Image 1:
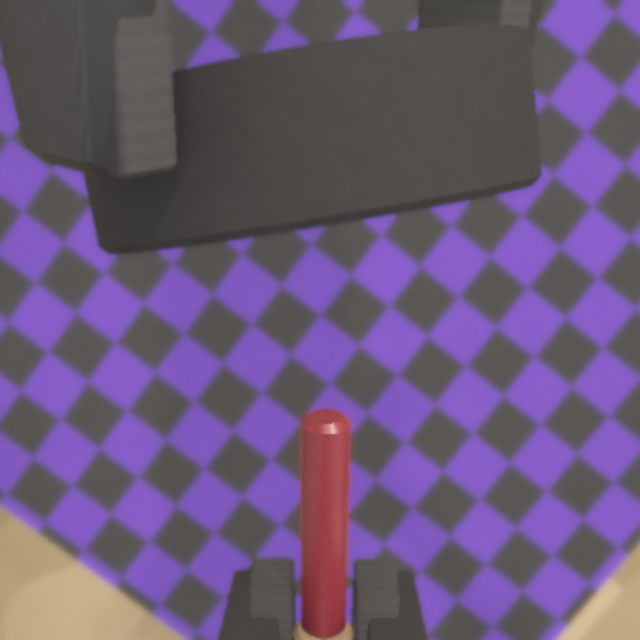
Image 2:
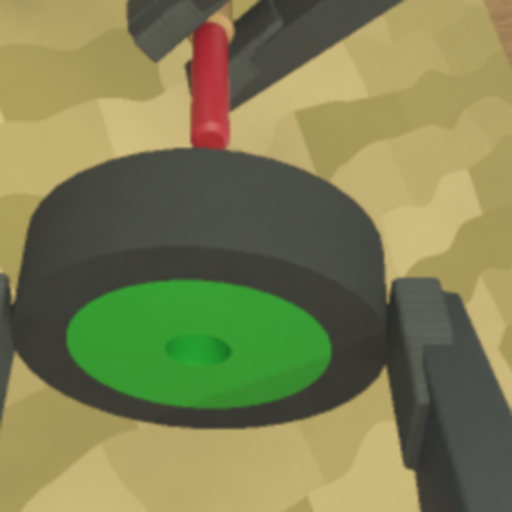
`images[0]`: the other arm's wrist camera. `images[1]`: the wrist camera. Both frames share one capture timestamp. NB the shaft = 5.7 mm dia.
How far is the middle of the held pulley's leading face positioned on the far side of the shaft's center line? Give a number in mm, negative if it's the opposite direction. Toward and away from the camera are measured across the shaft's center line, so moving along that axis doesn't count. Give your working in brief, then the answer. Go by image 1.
Image 1: leading end at (318, 218), shaft at (325, 415)
Image 2: leading end at (204, 254), shaft at (209, 142)
Let g be the gap along the axis, d the offset away from image 1's camera, and s the offset to the right in image 1
s ≈ -0.9 mm
In image 1 it looks 20.0 mm out along the axis: 0.9 g + 0.43 d = 20.0
In image 2 it looks -0.7 mm across the axis (right is positive): -0.75 d - 0.66 s = -0.7
Solving: g = 21.4 mm, d = 1.7 mm
Answer: 1.7

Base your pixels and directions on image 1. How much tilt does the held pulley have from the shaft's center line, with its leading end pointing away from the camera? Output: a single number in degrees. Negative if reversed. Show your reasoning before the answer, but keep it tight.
If it were straight, the held pulley would be seen about 76° from end-on
It's seen about 88° from end-on
Its back end leans 88 - 76 = 12° farther from the camera, so its leading end points closer to the camera
Answer: -12

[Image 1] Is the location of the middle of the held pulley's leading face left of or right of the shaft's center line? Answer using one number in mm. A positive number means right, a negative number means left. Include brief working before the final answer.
Leading end at (318, 218), shaft at (325, 415)
Gap along the axis ≈ 21.4 mm
Pushed straight on, it lands at (317, 409)
Its miss has a component of 8.3 px left
Scale that way ≈ 8.98 px/mm
Offset = 8.3 / 8.98 = 0.9 mm
Answer: -0.9

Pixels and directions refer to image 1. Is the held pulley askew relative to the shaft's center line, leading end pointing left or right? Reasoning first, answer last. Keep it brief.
Leading end at (318, 218)
10 mm back along its center line: (303, 114)
If it were straight, that would be at (319, 113)
The difference has a component of 16.4 px left
At about 10.27 px/mm, that's 16.4 / 10.27 = 1.6 mm
Its back end leans asin(1.6 / 10) = 9° that way, so its leading end points right
Answer: right
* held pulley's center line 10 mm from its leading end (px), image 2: (200, 324)
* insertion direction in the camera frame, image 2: [0.01, -0.62, 0.79]
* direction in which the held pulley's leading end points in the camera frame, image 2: [0.06, -0.80, 0.60]
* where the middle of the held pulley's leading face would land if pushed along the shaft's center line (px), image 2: (205, 152)

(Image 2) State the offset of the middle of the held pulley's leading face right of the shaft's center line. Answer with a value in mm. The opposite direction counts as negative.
-0.7
